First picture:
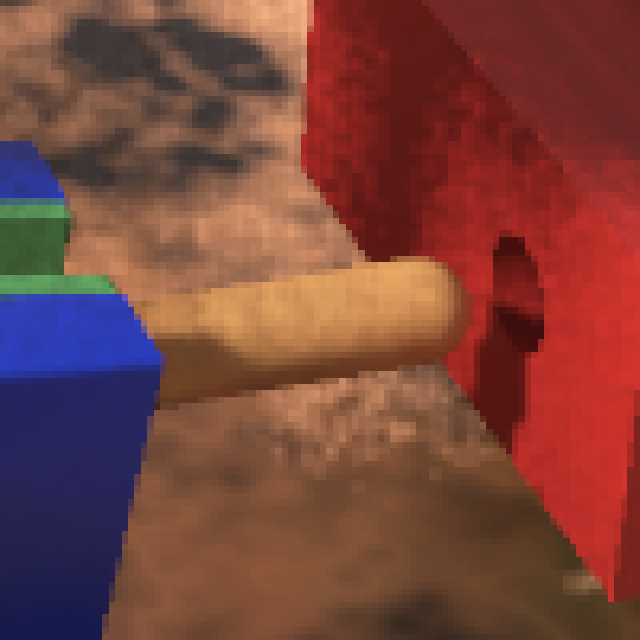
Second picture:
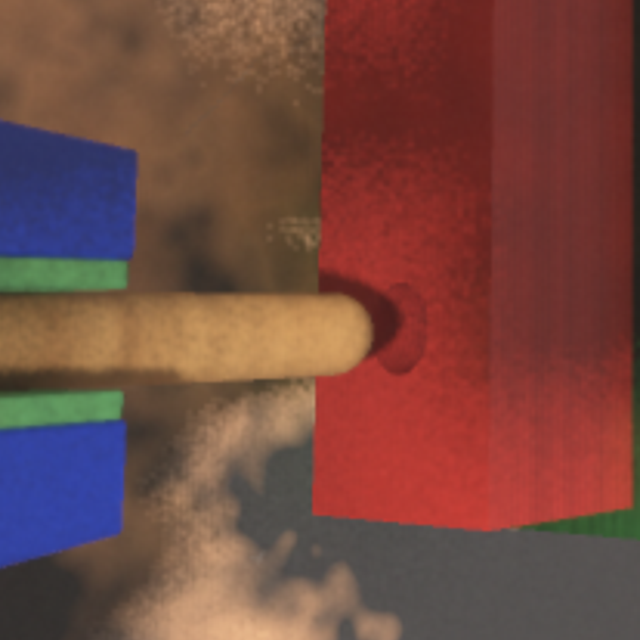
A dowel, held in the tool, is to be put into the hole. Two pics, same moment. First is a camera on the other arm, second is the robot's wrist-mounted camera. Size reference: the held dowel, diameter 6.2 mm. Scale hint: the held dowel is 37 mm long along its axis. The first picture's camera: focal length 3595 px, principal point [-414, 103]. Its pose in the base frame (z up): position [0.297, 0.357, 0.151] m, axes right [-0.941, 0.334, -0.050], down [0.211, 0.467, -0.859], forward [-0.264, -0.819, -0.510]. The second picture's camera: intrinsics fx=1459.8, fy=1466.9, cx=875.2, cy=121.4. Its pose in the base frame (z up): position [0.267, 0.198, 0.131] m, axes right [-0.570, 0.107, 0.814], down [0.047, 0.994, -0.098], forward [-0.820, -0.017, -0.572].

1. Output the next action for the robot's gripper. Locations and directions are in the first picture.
It's lined up and straight, so slide it straight in.
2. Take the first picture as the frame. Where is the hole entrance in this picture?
[518, 294]
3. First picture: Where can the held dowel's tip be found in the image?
[466, 303]
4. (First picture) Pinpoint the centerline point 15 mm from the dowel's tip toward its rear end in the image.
[220, 343]
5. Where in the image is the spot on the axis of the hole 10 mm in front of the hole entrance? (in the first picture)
[355, 320]
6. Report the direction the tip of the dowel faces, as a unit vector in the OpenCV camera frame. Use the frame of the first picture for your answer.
[0.98, -0.14, 0.14]
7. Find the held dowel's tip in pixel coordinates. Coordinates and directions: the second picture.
[364, 333]
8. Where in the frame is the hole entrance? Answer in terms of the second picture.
[399, 328]
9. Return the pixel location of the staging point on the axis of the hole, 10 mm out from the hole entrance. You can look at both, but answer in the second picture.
[286, 331]
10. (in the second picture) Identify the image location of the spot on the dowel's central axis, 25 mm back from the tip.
[28, 341]
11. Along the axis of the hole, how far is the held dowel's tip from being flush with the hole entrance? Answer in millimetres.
3 mm
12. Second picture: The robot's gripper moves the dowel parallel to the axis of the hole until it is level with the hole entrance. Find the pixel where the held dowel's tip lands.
[400, 332]
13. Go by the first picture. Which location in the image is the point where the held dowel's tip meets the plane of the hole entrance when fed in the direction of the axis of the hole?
[520, 294]
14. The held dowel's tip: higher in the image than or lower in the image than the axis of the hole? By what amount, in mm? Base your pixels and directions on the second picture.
0 mm
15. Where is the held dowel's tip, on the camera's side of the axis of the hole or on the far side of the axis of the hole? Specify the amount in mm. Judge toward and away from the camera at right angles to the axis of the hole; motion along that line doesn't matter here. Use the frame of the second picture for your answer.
0 mm
